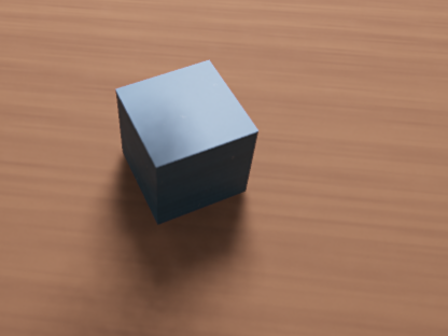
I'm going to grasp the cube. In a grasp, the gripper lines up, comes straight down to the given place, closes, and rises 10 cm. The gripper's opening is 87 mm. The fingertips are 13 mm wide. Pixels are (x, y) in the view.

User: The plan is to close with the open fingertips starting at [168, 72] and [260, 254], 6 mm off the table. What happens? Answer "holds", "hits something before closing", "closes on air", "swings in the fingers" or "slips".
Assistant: holds
